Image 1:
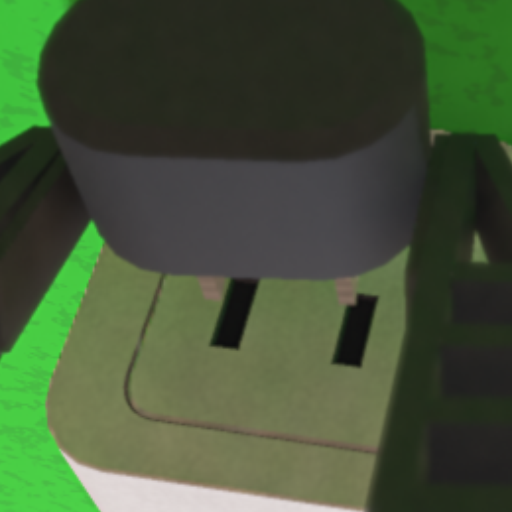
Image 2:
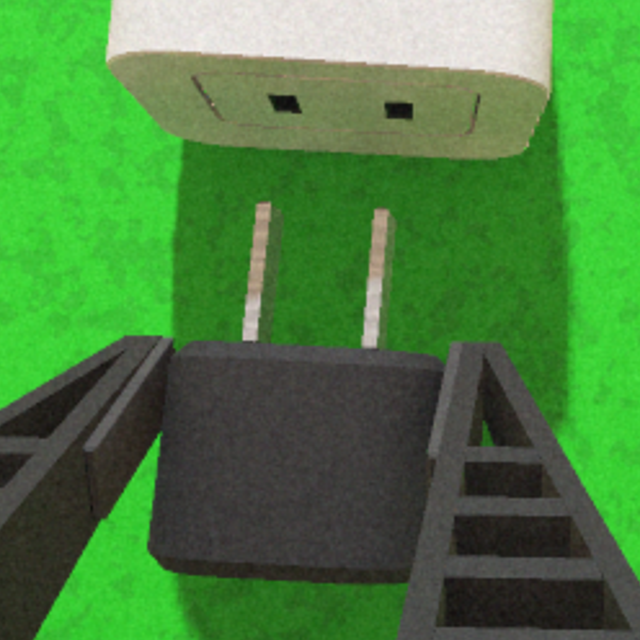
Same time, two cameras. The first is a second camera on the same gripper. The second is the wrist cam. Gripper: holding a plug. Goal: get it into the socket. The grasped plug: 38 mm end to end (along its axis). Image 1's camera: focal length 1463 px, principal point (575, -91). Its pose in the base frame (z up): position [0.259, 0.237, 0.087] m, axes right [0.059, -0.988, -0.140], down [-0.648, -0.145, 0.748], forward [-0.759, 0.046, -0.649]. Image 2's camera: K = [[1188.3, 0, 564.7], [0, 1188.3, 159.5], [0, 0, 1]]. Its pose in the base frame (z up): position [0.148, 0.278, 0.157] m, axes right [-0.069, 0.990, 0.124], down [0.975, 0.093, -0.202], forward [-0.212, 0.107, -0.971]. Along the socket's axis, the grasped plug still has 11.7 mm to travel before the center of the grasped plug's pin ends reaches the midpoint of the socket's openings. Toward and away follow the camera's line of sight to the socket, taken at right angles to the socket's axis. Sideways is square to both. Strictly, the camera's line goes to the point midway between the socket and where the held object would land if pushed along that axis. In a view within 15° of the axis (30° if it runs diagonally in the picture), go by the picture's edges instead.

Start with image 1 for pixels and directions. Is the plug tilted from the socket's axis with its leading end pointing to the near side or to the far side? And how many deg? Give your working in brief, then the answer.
If it were straight, the plug would be seen about 28° from end-on
It's seen about 27° from end-on
Its tail end leans 28 - 27 = 1° to the near side, so its leading end points to the far side
Answer: 1° to the far side
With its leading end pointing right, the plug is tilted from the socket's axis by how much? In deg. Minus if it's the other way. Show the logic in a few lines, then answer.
Leading end at (285, 273)
30 mm back along its center line: (244, 105)
If it were straight, that would be at (237, 101)
The difference has a component of 6.2 px right
At about 12.74 px/mm, that's 6.2 / 12.74 = 0.5 mm
Its tail end leans asin(0.5 / 30) = 1° that way, so its leading end points left
Answer: -1
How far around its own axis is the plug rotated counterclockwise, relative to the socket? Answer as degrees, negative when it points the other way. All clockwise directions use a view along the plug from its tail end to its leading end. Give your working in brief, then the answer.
Across its leading end, its midline runs from (211, 270) to (358, 275)
Matched to the socket, that would run from (213, 262) to (357, 284)
So it's rolled about 7° counterclockwise
Answer: 7
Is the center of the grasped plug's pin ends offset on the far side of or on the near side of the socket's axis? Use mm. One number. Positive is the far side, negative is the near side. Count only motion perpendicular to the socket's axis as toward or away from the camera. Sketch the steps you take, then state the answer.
Image 1: leading end at (285, 273), socket at (295, 320)
Image 2: leading end at (328, 208), socket at (342, 107)
Let g be the gap along the axis, d the offset away from image 1's camera, and s the offset to the right in image 1
s ≈ 0.3 mm
In image 1 it looks 4.5 mm out along the axis: 0.45 g + 0.89 d = 4.5
In image 2 it looks 11.3 mm out along the axis: 0.97 g + 0.2 d + 0.13 s = 11.3
Solving: g = 11.8 mm, d = -0.9 mm
Answer: -0.9
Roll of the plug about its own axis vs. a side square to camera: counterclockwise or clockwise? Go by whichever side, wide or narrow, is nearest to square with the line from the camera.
clockwise
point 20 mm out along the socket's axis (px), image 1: (267, 225)
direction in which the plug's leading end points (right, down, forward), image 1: [-0.04, 0.64, 0.77]
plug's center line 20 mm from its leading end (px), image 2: (310, 393)
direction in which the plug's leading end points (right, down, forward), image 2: [0.05, -0.97, 0.22]
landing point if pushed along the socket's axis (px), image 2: (335, 106)
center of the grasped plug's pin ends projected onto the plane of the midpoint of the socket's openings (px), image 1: (300, 326)
